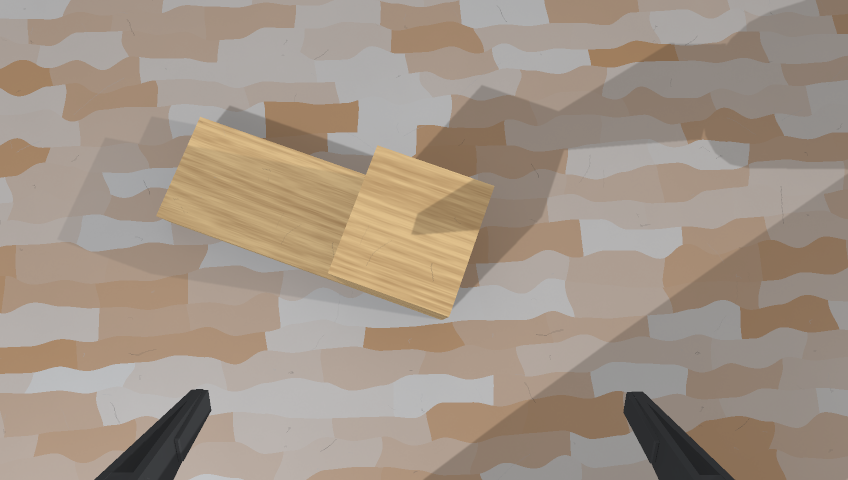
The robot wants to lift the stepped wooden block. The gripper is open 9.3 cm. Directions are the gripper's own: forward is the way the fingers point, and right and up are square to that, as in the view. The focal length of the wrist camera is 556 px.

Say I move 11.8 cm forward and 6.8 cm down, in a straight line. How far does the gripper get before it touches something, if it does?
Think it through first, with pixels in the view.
Path of the gripper's tip: (418, 400) to (418, 363)
Height above the table: 13.2 cm to -0.4 cm
After 13.1 cm, a finger hits the table at (525, 370).
Answer: About 13.1 cm

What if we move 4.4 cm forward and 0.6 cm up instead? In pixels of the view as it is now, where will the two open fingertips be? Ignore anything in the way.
(261, 287) and (576, 290)

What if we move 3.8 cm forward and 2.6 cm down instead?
(265, 394) and (570, 395)

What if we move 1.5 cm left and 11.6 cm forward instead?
(273, 226) and (494, 228)

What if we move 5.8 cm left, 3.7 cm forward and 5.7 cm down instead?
(93, 473) and (382, 474)

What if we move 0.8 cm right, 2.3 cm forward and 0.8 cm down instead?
(275, 369) and (621, 371)

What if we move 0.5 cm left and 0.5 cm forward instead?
(198, 385) and (597, 387)

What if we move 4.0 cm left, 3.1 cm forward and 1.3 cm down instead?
(112, 368) and (440, 369)
